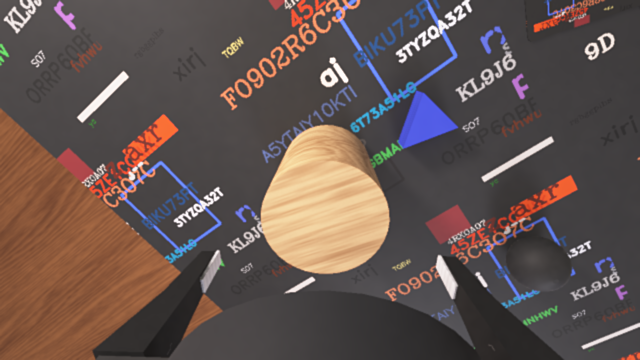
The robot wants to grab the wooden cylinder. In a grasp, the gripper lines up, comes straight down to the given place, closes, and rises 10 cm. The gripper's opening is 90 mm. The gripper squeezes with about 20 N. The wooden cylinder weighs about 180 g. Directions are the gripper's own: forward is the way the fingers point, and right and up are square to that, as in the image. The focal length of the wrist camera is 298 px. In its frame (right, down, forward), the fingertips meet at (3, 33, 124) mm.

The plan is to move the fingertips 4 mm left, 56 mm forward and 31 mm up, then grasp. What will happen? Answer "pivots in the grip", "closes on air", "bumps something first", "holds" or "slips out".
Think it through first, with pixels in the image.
Open fingertips: (240, 148) and (403, 150)
Their height above the table: 64 mm
Way in: clear.
The fingers overlap it by 22 mm from their tips.
They meet a corner or a slope.
That's too steep for friction to hold.
Answer: slips out

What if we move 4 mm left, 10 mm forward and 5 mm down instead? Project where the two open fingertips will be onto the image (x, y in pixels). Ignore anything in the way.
(221, 251) and (418, 256)

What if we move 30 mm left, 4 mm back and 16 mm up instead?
(137, 226) and (368, 231)
